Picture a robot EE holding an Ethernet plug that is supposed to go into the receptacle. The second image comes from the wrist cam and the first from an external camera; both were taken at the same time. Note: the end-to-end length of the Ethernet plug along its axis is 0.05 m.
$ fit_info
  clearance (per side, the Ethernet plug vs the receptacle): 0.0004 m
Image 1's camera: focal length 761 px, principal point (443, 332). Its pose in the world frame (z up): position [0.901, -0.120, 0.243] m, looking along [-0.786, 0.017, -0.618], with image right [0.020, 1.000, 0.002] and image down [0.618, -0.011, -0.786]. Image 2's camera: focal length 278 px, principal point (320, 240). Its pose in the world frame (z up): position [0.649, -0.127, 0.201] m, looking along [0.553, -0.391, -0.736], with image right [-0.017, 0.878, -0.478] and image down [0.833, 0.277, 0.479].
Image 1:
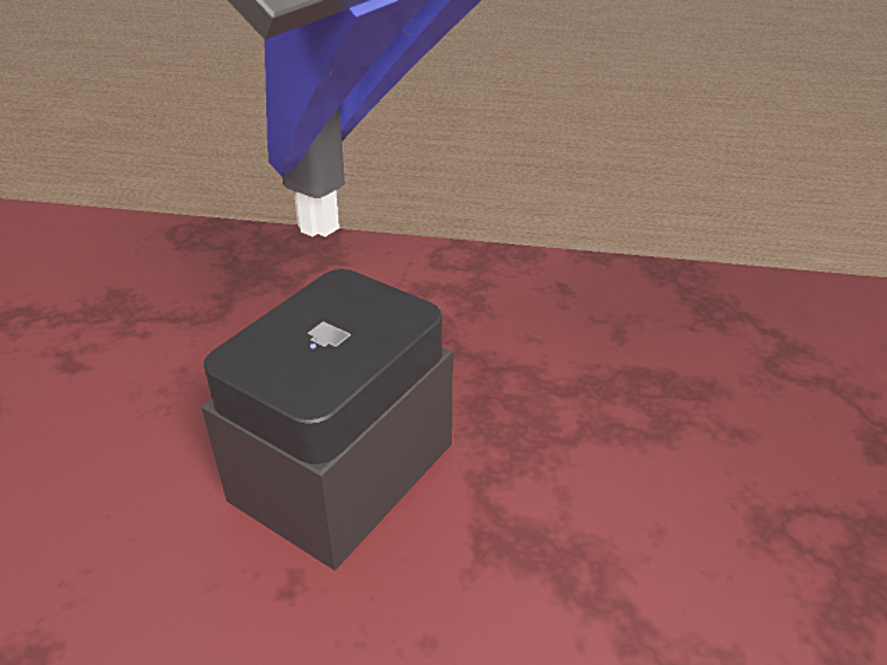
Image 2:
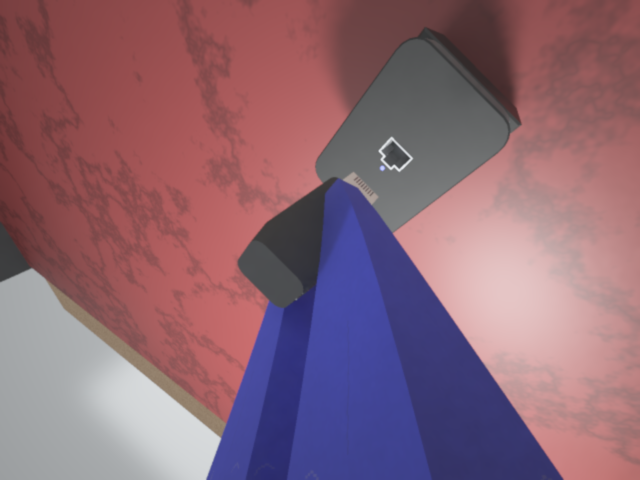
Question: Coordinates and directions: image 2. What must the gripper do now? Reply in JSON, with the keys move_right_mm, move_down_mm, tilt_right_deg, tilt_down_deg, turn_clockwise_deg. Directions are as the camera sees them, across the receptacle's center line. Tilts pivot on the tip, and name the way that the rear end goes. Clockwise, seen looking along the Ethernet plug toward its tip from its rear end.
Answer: {"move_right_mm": -0.5, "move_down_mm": -0.8, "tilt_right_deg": -1, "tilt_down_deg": 1, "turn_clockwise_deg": 0}
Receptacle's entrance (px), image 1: (329, 334)
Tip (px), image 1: (318, 227)
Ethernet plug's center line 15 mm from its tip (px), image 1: (314, 185)
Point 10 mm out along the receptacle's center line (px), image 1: (326, 311)
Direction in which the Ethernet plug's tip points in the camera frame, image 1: [-0.01, 0.79, 0.61]
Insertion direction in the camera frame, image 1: [0.00, 0.79, 0.62]
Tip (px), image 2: (359, 190)
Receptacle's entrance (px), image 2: (395, 154)
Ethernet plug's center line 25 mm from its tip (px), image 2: (326, 222)
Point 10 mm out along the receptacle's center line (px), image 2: (388, 160)
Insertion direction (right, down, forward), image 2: [0.48, -0.48, 0.74]
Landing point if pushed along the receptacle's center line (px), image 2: (396, 156)
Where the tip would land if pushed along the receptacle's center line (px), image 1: (330, 335)
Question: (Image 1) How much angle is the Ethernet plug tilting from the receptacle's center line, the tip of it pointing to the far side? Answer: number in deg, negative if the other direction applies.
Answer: -1
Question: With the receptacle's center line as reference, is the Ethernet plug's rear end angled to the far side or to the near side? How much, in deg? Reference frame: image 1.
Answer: 1° to the far side
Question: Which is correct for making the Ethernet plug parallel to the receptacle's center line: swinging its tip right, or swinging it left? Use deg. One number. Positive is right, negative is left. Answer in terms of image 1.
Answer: 1
